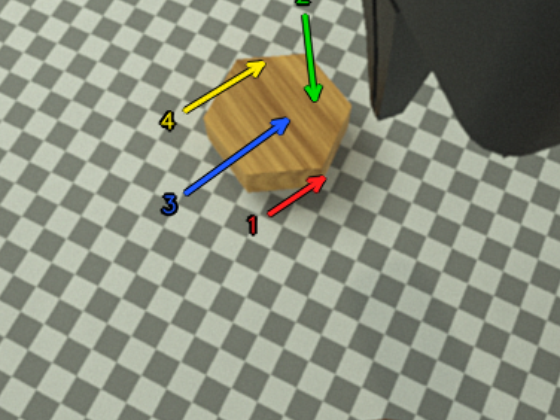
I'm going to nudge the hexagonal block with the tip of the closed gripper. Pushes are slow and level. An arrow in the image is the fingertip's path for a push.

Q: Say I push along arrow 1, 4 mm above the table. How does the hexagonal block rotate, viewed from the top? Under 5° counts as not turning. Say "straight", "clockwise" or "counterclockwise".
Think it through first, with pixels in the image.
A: The push goes from (270, 213) to (322, 178).
In the image, it goes mostly right.
The center of mass is at (278, 122). Projected to the push's height, it's at (278, 129).
The push's line passes below the center of mass.
Pushing right, below the center of mass, turns it counterclockwise.
Answer: counterclockwise
